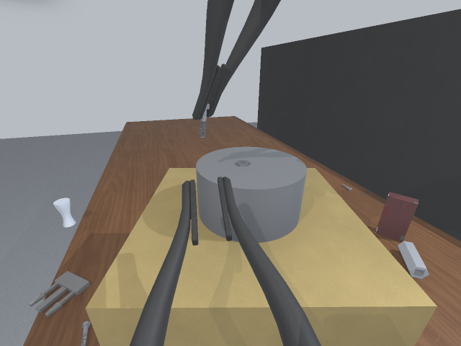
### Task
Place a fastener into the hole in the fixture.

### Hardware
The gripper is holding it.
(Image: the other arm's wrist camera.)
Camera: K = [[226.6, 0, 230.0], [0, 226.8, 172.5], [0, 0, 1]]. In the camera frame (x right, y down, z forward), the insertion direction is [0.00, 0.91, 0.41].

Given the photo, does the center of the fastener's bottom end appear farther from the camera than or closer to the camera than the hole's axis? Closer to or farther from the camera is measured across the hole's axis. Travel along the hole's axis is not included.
Closer
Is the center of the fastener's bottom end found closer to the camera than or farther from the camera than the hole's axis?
Closer
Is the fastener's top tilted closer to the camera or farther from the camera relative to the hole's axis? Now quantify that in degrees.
Hard to tell from this view: somewhere between 9° closer and 23° farther. I'd look again from closer, or from another side.
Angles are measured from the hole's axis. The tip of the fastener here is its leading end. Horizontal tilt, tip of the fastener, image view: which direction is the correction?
Right
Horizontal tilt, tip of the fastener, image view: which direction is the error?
Left
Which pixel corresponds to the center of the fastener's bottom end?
[202, 137]
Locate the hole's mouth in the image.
[243, 162]
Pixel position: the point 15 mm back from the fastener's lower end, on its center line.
[203, 115]
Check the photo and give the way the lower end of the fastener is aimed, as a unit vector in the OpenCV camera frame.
[-0.10, 0.93, 0.34]
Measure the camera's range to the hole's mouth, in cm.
18.1 cm
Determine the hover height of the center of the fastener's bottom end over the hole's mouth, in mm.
23.2 mm
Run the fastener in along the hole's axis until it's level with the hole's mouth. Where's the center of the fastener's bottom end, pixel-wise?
[203, 167]
